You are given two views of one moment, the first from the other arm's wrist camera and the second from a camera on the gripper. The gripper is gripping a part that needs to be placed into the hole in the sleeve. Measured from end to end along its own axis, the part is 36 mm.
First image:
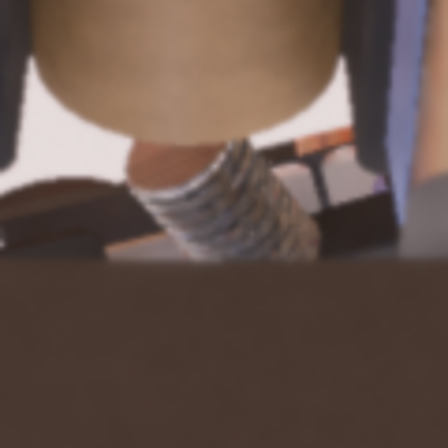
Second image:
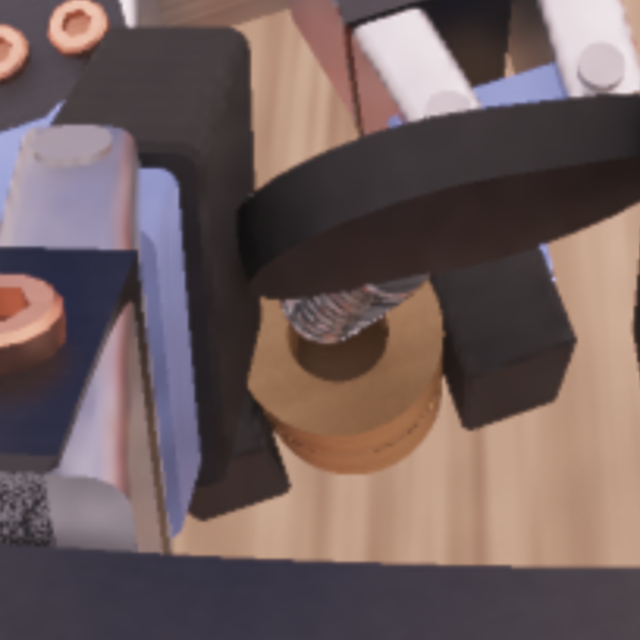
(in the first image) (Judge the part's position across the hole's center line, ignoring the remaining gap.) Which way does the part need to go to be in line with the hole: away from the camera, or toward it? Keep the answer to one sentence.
It needs to go away from the camera.

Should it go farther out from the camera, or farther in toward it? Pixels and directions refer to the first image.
Farther out from the camera, 1.5 mm.

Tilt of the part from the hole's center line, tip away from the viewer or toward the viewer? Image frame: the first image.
toward

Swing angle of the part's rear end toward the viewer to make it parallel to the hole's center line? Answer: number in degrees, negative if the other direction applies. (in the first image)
+6

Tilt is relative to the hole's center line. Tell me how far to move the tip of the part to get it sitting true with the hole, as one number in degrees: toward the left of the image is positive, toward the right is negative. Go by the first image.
-29°

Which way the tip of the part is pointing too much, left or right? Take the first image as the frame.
It points too much to the left.
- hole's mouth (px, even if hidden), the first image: [186, 48]
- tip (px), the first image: [175, 144]
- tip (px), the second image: [319, 300]
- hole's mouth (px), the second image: [337, 332]
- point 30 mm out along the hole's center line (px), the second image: [309, 225]
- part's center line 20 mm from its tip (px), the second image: [435, 217]
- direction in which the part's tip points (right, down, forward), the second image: [-0.51, 0.34, 0.79]
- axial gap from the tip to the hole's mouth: 6.2 mm
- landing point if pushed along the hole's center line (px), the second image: [325, 319]
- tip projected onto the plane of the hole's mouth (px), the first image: [175, 63]

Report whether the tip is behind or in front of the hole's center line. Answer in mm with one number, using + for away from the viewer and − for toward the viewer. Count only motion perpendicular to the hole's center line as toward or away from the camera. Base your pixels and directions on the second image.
+1.5

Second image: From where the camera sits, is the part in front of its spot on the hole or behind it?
behind
